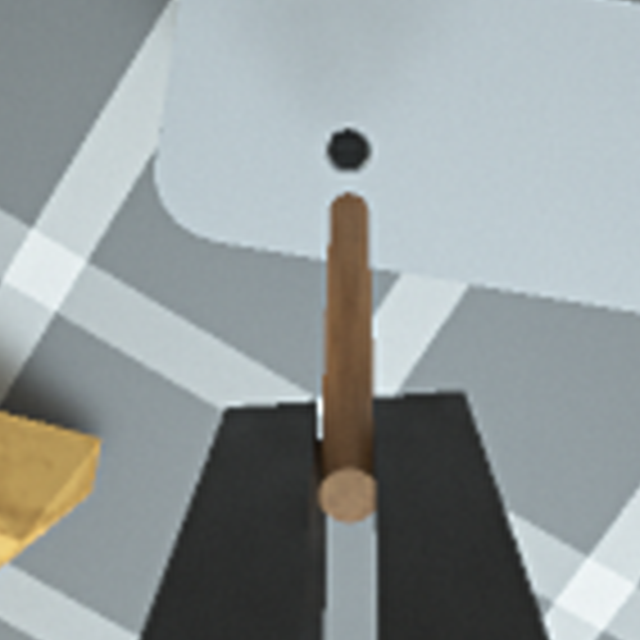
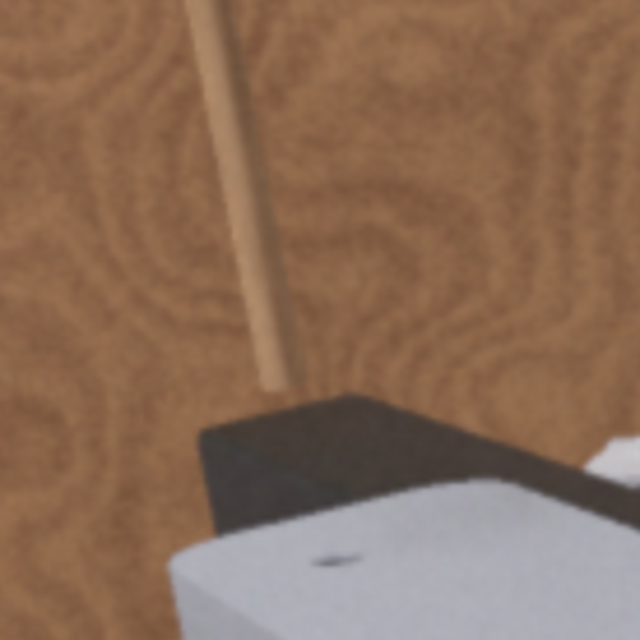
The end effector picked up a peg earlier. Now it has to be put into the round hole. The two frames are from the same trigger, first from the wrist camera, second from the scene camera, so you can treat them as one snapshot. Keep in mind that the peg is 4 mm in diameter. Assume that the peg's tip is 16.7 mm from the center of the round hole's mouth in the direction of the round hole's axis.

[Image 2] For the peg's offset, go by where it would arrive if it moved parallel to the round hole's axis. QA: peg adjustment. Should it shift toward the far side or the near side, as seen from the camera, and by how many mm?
Far side, 1.0 mm
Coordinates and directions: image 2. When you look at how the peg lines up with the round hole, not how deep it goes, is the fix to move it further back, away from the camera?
Yes
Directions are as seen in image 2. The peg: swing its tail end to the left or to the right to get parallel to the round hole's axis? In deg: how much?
0.0 degrees
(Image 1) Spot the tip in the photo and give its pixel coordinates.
(349, 212)
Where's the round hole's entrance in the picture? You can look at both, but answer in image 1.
(348, 150)
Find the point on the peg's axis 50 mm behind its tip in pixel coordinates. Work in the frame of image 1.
(348, 395)
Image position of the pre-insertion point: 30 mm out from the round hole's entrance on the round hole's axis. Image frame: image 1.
(348, 230)
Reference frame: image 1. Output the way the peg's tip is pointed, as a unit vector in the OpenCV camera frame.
[0.00, -0.31, 0.95]
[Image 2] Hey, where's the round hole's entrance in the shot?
(340, 558)
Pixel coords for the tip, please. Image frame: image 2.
(285, 385)
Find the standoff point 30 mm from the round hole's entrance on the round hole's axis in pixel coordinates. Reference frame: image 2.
(276, 234)
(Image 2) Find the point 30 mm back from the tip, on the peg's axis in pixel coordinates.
(220, 56)
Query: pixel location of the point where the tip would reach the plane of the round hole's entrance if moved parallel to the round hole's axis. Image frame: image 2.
(320, 564)
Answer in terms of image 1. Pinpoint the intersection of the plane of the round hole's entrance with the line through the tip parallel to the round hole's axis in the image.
(349, 169)
